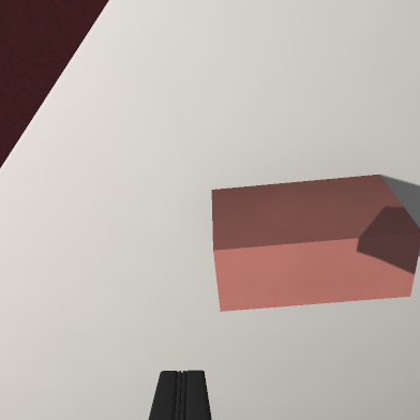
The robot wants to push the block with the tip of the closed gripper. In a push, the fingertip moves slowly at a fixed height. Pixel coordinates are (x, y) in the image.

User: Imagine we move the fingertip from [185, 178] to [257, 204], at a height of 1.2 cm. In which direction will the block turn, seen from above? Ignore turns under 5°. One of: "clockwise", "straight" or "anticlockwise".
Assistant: anticlockwise
